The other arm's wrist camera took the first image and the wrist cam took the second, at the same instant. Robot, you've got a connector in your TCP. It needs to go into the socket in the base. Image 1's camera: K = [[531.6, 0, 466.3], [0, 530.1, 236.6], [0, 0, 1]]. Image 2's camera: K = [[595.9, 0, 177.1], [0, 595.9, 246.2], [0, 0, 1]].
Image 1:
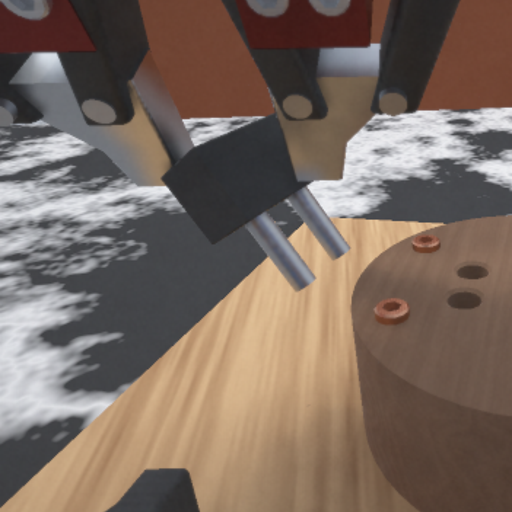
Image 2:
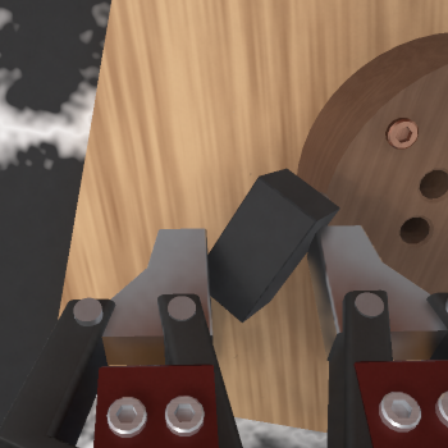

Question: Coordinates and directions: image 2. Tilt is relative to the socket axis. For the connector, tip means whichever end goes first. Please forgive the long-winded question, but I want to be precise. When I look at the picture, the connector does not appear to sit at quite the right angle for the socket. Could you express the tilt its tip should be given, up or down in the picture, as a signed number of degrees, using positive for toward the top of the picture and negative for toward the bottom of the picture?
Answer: +10°

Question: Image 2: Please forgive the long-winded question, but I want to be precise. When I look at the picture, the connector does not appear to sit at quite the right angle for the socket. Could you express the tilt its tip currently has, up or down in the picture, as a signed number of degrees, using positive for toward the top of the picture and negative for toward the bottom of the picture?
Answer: -10°

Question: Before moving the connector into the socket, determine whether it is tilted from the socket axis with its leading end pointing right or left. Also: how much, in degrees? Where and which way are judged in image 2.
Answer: right, 31°

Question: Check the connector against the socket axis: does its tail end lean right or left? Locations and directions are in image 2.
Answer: left

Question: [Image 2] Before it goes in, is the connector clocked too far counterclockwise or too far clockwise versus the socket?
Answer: clockwise

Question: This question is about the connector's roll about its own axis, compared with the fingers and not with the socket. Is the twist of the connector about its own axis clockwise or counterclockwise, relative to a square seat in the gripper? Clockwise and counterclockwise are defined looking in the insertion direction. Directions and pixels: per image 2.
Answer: clockwise

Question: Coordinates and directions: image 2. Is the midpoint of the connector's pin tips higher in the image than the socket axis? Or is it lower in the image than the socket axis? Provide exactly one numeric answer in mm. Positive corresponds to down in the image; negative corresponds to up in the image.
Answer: 1.0
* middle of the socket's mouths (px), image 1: (468, 283)
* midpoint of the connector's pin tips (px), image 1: (324, 268)
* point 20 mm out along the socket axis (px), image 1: (468, 195)
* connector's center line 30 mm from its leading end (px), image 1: (232, 143)
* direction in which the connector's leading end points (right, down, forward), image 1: [0.53, 0.82, 0.23]
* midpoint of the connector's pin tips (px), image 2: (304, 223)
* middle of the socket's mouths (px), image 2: (425, 209)
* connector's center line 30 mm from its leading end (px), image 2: (251, 251)
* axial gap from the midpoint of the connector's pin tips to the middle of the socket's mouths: 5.5 mm
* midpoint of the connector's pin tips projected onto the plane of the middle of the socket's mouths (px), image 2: (299, 213)
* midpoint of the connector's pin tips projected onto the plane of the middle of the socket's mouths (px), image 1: (327, 291)

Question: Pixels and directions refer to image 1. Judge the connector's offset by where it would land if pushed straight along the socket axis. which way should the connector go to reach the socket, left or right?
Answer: right

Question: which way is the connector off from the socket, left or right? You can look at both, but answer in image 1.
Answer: left
